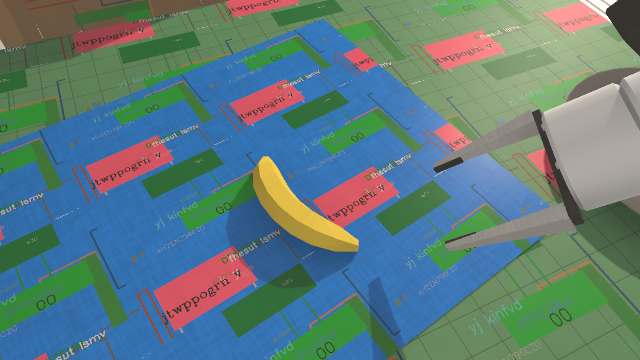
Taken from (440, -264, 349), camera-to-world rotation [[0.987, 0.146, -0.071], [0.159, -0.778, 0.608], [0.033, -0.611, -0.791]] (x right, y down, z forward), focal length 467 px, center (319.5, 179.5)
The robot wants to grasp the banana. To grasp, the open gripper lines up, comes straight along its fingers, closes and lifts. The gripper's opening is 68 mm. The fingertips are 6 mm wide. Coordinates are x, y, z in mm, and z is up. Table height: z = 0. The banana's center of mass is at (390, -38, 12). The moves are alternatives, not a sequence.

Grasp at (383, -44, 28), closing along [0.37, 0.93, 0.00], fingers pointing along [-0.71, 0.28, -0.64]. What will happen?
It slips out as the fingers close.

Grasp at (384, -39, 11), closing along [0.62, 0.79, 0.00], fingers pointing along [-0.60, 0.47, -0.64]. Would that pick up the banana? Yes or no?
Yes

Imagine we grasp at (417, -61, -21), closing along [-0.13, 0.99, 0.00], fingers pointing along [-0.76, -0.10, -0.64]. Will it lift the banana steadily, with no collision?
No.

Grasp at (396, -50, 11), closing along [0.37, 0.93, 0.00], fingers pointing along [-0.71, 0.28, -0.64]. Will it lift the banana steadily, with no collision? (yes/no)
yes

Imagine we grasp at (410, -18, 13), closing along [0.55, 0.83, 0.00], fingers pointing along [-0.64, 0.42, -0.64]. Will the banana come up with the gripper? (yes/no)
no

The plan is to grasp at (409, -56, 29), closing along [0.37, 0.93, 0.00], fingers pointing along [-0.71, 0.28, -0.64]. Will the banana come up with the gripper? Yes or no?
No
